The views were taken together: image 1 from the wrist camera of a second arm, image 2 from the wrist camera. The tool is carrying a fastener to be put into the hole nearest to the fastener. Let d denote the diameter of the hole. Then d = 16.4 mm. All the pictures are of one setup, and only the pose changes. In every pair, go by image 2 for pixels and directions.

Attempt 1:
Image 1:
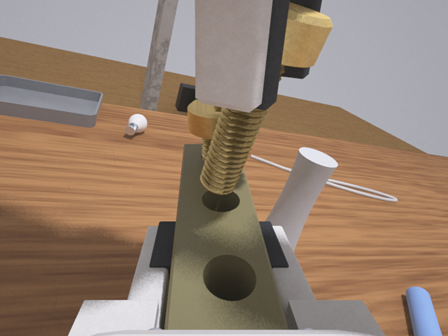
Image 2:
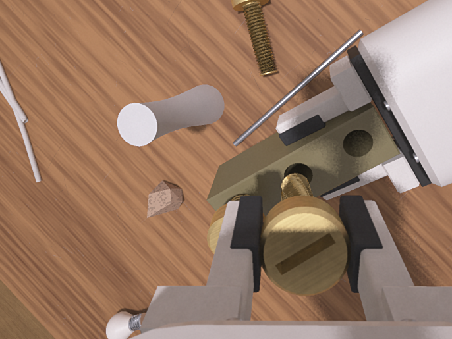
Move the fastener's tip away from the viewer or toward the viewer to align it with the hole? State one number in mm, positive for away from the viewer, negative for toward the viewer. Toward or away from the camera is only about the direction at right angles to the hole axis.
-3
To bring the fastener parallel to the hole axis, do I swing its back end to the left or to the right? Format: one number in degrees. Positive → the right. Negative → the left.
-1
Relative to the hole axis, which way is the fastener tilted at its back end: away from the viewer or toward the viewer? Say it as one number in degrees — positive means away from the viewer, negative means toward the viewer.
-15
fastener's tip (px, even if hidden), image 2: [295, 186]

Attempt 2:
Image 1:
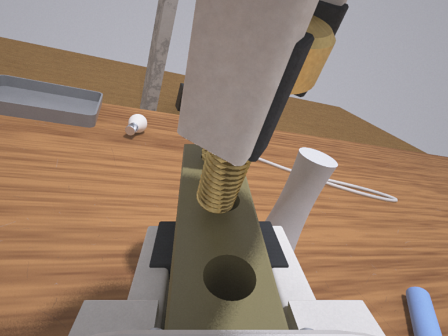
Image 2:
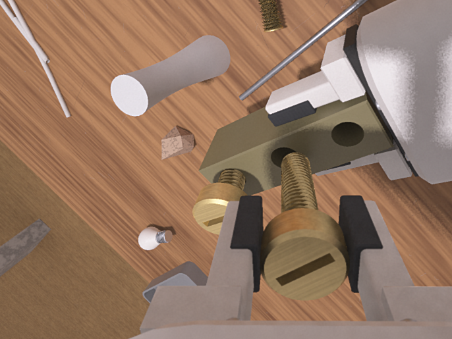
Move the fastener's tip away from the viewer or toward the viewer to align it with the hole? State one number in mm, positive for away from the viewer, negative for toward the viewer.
1
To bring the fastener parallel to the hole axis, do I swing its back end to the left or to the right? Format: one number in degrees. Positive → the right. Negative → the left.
-6
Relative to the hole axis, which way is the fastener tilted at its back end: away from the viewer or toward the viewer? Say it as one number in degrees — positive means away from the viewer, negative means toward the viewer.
-16
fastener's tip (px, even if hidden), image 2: [295, 164]

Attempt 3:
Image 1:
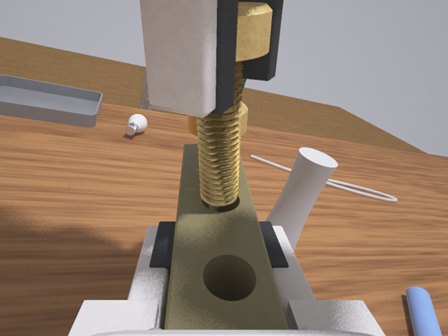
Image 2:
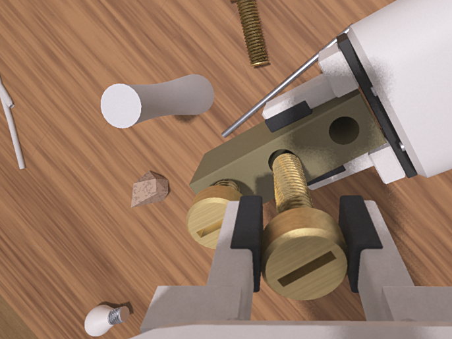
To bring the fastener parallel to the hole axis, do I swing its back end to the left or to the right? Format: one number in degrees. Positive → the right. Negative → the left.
-4
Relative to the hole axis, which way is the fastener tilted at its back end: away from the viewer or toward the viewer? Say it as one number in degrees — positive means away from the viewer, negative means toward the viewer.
0
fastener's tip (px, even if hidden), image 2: [286, 165]
